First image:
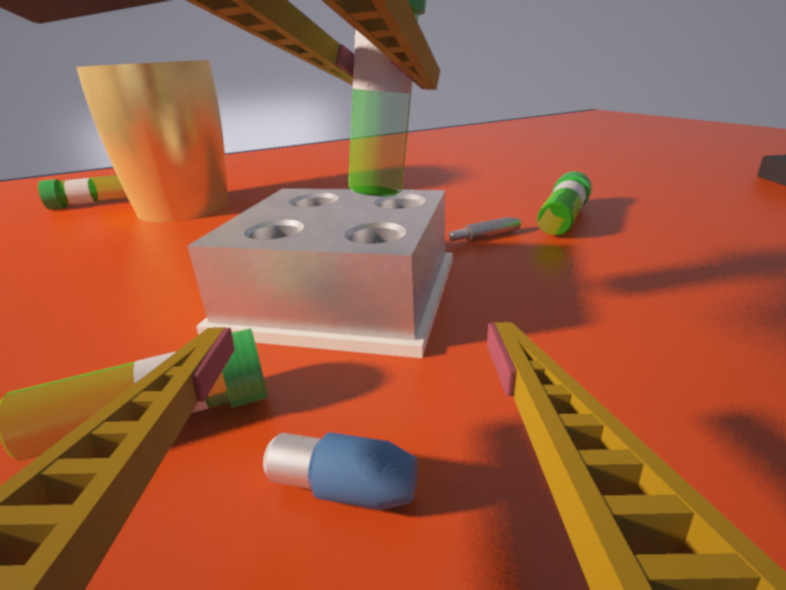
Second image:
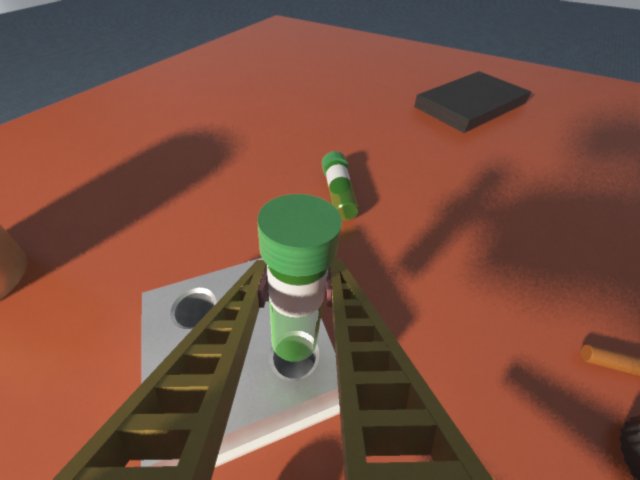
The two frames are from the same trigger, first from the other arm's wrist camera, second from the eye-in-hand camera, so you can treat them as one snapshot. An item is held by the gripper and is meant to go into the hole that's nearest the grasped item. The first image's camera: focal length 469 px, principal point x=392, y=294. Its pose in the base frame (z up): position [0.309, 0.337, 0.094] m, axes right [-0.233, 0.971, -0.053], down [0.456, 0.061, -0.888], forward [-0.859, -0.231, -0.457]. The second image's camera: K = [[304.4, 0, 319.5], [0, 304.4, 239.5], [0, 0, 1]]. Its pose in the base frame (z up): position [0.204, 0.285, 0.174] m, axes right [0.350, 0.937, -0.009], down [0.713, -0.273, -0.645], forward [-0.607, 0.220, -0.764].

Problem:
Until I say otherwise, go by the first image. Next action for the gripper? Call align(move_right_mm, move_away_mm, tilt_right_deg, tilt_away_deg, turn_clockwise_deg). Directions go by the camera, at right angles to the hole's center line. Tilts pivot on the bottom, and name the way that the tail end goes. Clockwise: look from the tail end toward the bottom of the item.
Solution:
align(-1.2, 0.5, -8, -2, 0)
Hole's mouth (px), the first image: x=375, y=232
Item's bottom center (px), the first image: x=375, y=190
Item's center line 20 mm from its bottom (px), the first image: x=379, y=130
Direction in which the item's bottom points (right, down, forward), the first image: [-0.09, 0.91, 0.41]
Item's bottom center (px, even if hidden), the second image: x=294, y=340
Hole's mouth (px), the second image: x=294, y=354
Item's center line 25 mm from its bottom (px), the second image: x=296, y=305
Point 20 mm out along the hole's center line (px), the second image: x=290, y=336
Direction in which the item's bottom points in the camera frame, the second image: [-0.08, 0.73, 0.68]
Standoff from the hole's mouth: 15.3 mm
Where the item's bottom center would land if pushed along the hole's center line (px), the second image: x=297, y=354
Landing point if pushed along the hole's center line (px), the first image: x=378, y=232
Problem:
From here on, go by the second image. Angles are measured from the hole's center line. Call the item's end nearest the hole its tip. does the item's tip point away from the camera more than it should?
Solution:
no
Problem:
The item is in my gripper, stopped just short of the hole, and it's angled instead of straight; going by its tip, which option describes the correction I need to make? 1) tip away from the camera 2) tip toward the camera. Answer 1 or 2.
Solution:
1
